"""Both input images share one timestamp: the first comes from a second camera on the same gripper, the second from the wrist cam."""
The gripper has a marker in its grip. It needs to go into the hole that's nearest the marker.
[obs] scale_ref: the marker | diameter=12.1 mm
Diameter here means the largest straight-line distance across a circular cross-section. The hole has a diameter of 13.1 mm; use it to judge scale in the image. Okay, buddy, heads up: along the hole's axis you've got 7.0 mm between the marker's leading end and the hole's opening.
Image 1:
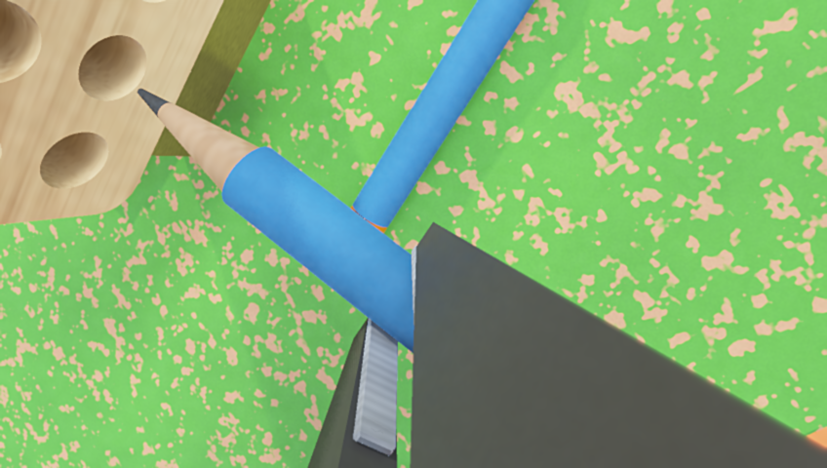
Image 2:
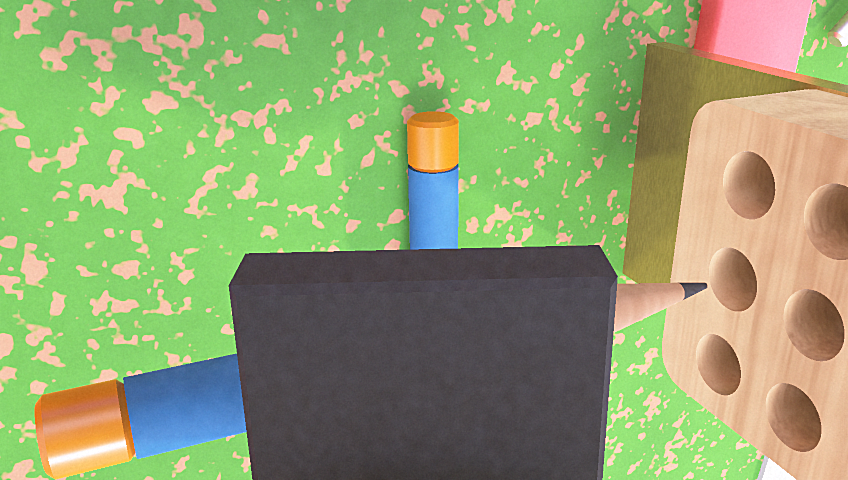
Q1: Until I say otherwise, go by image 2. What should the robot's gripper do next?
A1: It's lined up and straight, so slide it straight in.
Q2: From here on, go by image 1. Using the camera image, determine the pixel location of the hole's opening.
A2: [114, 69]
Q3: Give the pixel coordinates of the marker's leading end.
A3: [140, 91]
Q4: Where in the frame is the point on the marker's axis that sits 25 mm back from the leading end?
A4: [243, 171]
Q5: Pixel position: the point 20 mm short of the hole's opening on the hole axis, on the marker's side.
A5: [194, 131]
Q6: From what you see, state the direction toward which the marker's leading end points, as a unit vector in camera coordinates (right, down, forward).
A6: [-0.79, -0.59, 0.15]
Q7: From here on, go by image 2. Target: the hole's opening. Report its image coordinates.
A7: [732, 279]
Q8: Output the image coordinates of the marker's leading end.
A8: [705, 285]
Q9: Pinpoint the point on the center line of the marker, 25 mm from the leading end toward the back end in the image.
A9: [598, 310]
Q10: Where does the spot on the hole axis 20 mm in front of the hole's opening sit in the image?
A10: [650, 298]
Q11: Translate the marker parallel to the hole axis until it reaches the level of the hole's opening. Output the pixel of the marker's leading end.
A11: [733, 279]
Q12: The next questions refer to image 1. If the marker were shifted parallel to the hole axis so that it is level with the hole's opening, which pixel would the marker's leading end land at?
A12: [112, 69]
